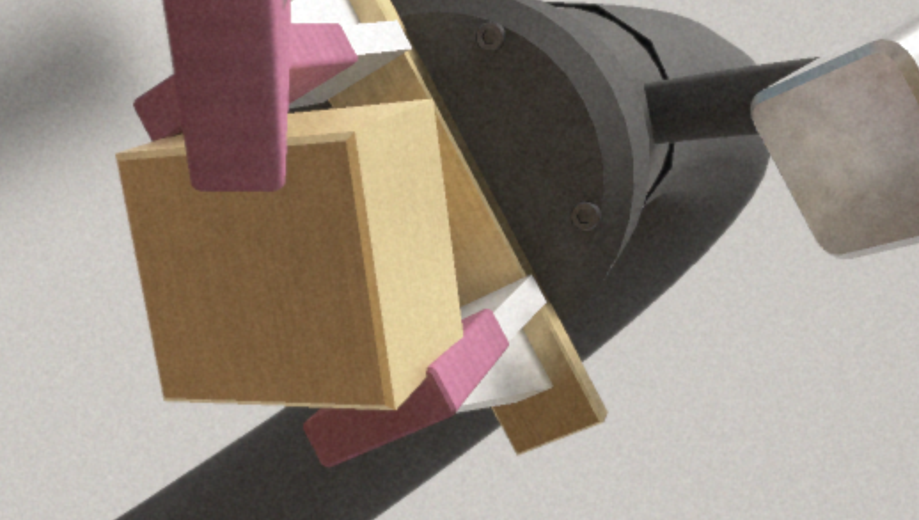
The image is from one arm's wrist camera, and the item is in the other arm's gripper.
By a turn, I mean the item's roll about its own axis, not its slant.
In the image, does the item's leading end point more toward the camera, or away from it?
Toward
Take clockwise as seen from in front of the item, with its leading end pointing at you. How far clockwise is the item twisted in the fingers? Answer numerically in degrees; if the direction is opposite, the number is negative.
23
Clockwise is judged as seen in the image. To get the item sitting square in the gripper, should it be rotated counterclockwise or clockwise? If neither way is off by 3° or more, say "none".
Counterclockwise
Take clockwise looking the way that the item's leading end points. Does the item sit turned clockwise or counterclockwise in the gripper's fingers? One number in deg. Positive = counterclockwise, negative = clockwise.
23
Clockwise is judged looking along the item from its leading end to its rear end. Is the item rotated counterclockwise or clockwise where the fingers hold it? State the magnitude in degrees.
23° clockwise
